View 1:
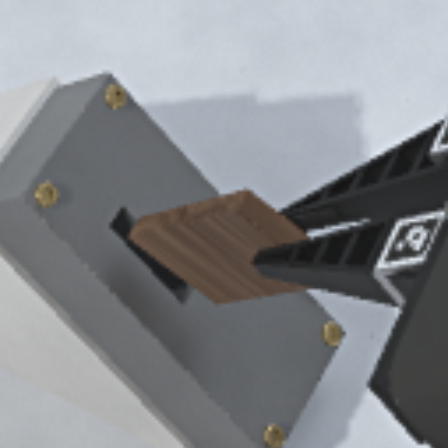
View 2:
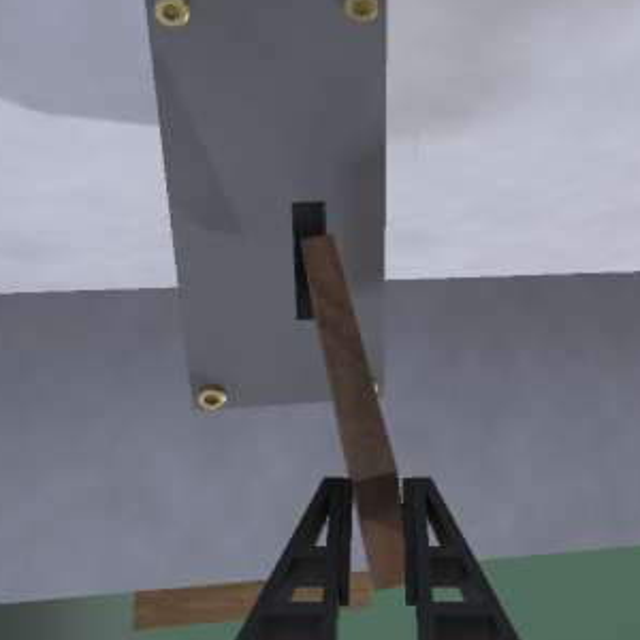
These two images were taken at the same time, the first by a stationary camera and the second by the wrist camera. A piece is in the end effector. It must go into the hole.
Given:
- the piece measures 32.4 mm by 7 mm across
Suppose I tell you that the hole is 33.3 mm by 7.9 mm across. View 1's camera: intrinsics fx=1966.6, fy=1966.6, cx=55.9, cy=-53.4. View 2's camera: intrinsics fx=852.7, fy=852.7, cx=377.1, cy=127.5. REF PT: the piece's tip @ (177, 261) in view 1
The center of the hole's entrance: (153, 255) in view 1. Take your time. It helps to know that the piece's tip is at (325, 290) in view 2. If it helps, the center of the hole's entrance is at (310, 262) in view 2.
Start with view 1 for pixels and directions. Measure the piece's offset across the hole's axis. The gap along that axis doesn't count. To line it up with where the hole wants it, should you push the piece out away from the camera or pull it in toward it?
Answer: Push out
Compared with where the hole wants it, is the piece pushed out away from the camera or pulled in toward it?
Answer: Pulled in
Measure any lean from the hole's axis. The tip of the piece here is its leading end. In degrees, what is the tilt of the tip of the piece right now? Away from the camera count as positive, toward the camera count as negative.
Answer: +10°
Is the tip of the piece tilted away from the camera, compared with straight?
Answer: Yes
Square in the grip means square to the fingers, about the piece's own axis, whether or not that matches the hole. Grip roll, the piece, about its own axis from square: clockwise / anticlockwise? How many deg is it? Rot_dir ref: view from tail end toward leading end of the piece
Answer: 5° anticlockwise
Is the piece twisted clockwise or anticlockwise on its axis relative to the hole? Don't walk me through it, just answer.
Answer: Anticlockwise
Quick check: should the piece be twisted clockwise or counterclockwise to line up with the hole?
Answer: clockwise
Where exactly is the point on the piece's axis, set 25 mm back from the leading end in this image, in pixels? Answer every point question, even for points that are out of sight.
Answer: (221, 251)
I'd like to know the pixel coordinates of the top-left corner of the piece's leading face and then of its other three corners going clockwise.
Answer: (139, 217), (227, 283), (215, 304), (127, 237)
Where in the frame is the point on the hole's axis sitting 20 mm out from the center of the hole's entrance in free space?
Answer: (197, 248)
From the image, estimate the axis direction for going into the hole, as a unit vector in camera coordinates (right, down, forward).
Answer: [-0.57, 0.23, 0.79]
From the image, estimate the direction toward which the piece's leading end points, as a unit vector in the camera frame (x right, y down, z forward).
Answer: [-0.42, 0.24, 0.88]
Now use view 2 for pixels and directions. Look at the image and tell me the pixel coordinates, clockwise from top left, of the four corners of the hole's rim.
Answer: (291, 202), (325, 200), (328, 318), (296, 320)
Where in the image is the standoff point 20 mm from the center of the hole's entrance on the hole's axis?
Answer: (312, 314)
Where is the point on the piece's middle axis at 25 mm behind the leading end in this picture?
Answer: (346, 375)
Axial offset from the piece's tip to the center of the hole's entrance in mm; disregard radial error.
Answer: 12.7 mm
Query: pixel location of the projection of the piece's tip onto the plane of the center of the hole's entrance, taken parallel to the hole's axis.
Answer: (323, 259)
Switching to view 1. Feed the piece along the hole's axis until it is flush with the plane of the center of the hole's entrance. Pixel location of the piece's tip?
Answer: (149, 265)
